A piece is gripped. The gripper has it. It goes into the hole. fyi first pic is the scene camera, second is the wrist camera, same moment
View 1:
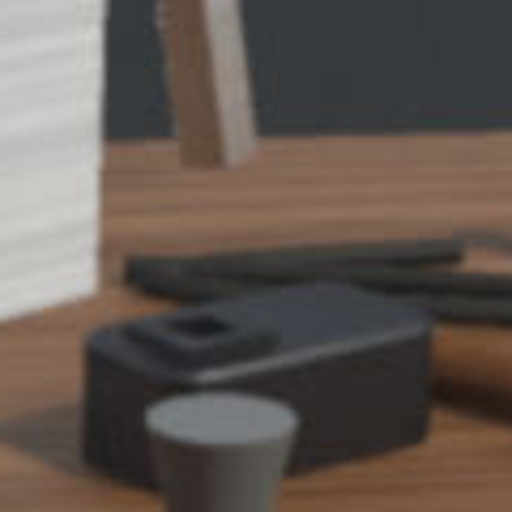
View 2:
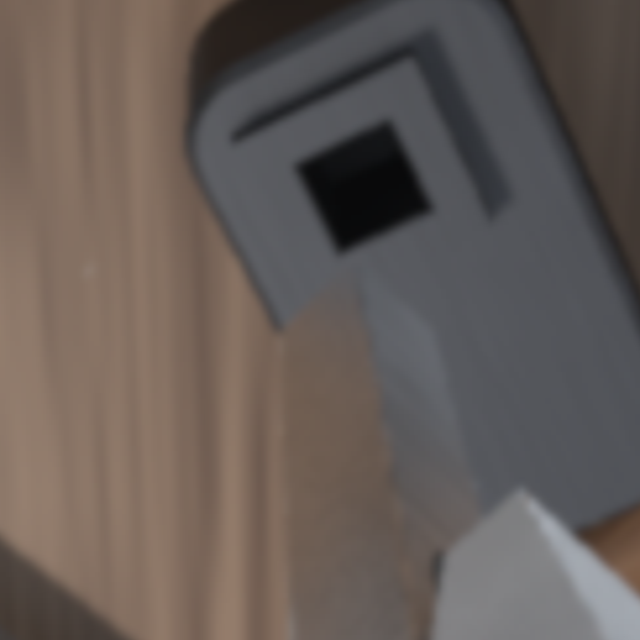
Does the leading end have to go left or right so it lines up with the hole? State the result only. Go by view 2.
Right

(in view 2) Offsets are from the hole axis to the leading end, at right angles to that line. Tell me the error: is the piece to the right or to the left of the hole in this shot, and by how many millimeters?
To the left, 2.0 millimeters

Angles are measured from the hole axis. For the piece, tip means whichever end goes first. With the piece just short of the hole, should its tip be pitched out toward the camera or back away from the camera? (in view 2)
Out toward the camera

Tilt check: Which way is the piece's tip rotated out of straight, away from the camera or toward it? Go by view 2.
The tip is rotated 10° away from the camera.

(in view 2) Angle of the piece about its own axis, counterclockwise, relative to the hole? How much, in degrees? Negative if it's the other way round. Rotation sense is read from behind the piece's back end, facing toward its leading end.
19

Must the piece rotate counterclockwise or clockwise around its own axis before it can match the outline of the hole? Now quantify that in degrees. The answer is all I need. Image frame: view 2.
19° clockwise

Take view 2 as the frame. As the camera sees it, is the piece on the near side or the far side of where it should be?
the far side
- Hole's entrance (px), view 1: (200, 326)
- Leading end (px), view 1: (218, 158)
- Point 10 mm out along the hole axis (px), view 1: (201, 272)
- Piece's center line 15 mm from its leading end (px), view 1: (207, 76)
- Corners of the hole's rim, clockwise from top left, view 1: (158, 324), (205, 314), (242, 329), (194, 339)
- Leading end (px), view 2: (356, 336)
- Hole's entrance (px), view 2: (364, 187)
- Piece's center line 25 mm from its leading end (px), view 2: (367, 415)
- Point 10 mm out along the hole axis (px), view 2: (368, 226)
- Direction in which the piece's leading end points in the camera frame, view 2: [0.00, -0.40, 0.92]
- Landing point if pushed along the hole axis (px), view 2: (344, 206)
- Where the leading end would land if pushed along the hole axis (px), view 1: (212, 329)

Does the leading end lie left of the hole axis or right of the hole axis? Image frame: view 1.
Right

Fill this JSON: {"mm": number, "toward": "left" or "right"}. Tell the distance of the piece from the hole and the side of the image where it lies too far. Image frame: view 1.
{"mm": 2.2, "toward": "right"}
